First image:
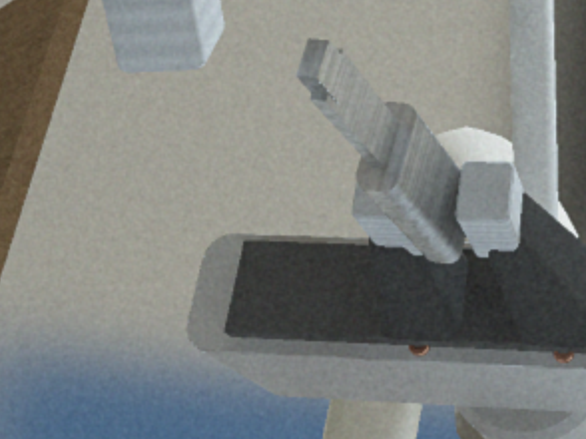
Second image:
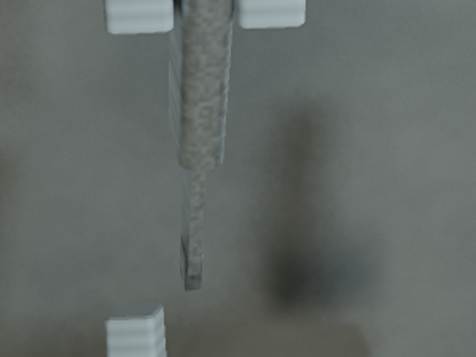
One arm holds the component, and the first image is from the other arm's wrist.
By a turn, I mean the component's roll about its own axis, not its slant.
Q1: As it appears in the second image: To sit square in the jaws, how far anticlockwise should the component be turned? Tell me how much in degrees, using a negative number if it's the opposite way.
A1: -8
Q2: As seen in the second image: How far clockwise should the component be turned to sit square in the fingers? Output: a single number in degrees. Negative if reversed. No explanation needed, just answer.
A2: 8
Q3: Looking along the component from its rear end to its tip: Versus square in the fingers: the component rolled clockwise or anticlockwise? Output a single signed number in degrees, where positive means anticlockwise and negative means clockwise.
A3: 8
